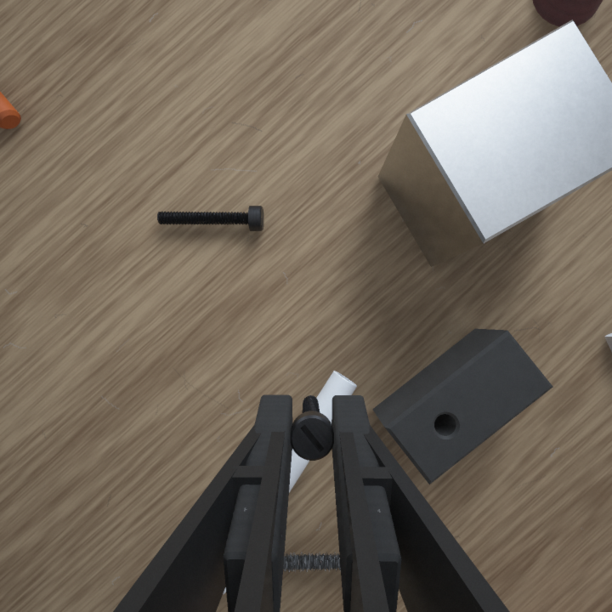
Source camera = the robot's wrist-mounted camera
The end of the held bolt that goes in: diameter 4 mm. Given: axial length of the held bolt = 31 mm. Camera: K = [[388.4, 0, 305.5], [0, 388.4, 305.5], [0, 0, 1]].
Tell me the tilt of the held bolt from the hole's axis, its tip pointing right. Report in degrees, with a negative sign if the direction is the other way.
-1
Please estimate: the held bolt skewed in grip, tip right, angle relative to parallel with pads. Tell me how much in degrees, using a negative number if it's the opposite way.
-1
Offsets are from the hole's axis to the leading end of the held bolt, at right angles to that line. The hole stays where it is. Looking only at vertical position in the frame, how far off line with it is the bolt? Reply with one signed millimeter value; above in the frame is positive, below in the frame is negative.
+5.8 mm
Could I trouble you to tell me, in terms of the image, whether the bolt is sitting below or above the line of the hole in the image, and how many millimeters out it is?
Above, 5.8 mm
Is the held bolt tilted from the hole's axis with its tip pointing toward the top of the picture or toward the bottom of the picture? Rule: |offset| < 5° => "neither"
neither
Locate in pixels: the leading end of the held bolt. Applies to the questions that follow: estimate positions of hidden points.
[310, 403]
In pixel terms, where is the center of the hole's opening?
[446, 425]
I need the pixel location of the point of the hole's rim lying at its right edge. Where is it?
[457, 425]
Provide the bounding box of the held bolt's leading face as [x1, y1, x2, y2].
[302, 395, 318, 411]
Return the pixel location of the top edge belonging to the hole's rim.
[445, 414]
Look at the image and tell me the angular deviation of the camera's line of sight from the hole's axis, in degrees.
23°
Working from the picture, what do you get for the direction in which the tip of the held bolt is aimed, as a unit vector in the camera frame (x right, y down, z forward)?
[0.00, 0.06, 1.00]
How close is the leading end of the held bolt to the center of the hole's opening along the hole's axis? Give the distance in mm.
1.3 mm
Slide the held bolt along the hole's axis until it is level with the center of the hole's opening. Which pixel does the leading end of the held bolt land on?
[310, 402]
